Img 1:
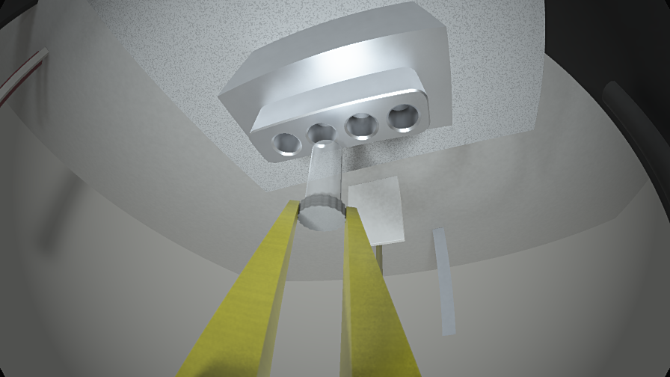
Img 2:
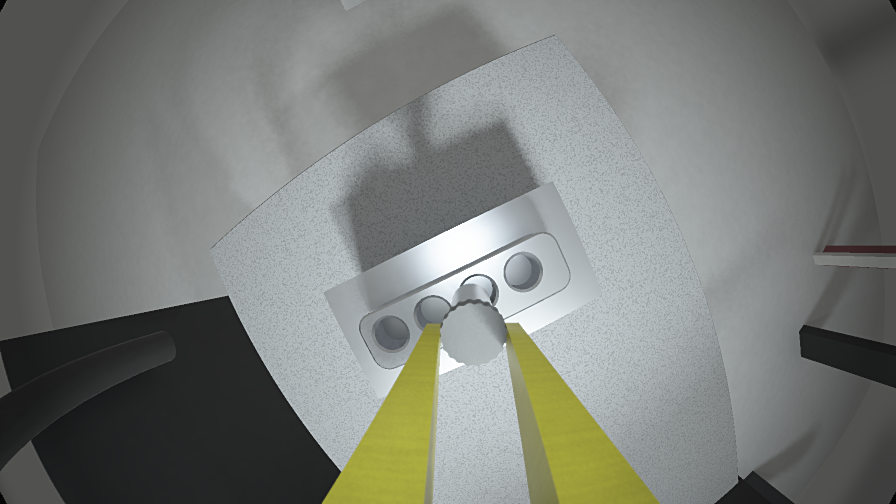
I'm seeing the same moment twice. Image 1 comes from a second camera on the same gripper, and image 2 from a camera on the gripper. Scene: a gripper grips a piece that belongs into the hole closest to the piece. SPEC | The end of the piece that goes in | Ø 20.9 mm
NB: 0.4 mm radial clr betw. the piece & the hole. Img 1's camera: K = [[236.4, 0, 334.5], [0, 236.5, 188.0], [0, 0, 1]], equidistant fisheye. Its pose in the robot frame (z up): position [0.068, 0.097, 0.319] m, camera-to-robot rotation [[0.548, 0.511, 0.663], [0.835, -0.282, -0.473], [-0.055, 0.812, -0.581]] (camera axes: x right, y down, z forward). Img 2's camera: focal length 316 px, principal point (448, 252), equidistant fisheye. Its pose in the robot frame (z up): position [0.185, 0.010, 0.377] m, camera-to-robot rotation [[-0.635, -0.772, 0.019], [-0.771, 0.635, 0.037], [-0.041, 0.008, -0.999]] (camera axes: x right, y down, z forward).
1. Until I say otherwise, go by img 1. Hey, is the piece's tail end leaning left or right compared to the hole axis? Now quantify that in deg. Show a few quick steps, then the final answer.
Tip at (327, 150)
50 mm back along its center line: (322, 211)
If it were straight, that would be at (320, 214)
The difference has a component of 0.9 px right
At about 1.8 px/mm, that's 0.9 / 1.8 = 0.5 mm
Its tail end leans asin(0.5 / 50) = 1° that way, so its tip points left
Answer: right, 1°
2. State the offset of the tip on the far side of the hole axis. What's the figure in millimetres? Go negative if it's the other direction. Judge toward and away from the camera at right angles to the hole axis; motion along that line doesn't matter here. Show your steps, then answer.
Tip at (327, 150), hole at (321, 135)
Gap along the axis ≈ 16.5 mm
Pushed straight in, it lands at (329, 134)
Its miss has a component of 1.9 px to the near side
Scale that way ≈ 1.0 px/mm
Offset = 1.9 / 1.0 = 1.9 mm
Answer: -1.9
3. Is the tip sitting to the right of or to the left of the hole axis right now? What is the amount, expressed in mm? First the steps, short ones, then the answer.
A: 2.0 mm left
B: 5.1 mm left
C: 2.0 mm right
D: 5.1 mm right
Tip at (327, 150), hole at (321, 135)
Gap along the axis ≈ 16.5 mm
Pushed straight in, it lands at (329, 134)
Its miss has a component of 7.0 px right
Scale that way ≈ 1.36 px/mm
Offset = 7.0 / 1.36 = 5.1 mm
Answer: D
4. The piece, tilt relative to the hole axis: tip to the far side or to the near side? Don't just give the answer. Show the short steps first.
If it were straight, the piece would be seen about 46° from end-on
It's seen about 41° from end-on
Its tail end leans 46 - 41 = 5° to the near side, so its tip points to the far side
Answer: far side
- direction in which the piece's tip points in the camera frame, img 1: [0.04, -0.77, 0.64]
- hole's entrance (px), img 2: (478, 294)
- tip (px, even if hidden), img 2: (470, 301)
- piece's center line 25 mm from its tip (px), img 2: (471, 313)
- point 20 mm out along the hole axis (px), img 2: (480, 299)
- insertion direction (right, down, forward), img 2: [0.04, -0.01, 1.00]
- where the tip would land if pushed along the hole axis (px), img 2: (470, 297)
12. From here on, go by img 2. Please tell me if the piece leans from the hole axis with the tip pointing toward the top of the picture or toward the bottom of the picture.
up
